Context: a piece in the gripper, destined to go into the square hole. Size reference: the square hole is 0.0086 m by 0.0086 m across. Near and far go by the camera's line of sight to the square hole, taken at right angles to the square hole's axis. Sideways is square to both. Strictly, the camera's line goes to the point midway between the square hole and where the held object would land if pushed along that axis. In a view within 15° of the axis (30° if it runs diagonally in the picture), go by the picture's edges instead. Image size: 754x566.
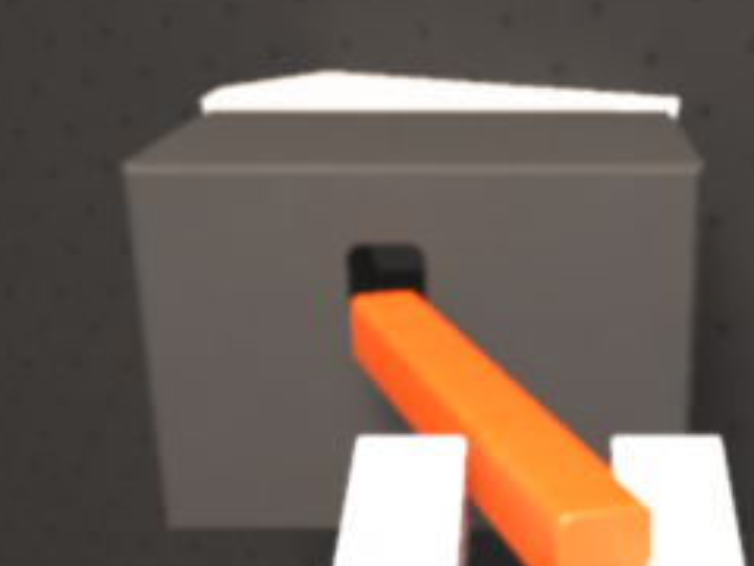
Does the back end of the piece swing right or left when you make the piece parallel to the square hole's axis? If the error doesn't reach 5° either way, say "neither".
Left
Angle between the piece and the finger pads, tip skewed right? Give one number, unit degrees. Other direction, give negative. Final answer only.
-20
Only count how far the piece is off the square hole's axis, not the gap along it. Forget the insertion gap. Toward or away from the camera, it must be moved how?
Toward the camera
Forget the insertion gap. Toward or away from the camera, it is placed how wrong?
Too far away from the camera
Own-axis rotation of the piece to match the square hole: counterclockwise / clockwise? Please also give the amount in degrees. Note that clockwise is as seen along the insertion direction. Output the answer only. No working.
0°
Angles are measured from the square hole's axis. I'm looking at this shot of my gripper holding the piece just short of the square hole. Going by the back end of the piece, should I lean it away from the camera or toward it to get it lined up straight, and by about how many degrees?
Away from the camera, 8°
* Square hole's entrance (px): (387, 283)
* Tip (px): (385, 326)
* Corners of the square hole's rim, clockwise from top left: (346, 245), (424, 245), (426, 320), (350, 320)
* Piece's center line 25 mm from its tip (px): (450, 395)
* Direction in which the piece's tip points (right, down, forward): [-0.35, -0.39, 0.85]
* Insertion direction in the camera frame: [0.00, -0.42, 0.91]
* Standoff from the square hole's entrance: 2 mm
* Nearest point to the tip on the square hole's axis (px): (385, 288)
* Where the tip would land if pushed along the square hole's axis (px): (387, 321)
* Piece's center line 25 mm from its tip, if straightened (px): (358, 400)
